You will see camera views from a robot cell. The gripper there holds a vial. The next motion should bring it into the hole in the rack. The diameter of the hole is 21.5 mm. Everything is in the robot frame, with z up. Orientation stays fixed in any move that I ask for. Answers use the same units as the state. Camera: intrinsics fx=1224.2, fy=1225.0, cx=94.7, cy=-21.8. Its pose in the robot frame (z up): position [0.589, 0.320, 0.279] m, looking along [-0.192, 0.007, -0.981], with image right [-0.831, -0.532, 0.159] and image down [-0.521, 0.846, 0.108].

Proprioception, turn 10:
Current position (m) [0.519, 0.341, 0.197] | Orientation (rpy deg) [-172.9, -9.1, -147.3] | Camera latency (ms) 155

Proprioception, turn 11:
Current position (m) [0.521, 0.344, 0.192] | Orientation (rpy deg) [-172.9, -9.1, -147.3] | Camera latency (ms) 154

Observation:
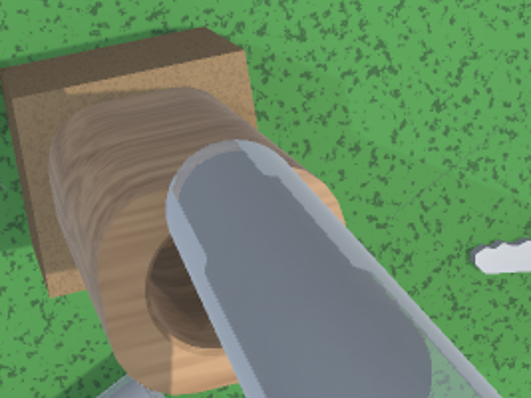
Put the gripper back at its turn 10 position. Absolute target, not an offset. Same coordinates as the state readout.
[0.519, 0.341, 0.197]
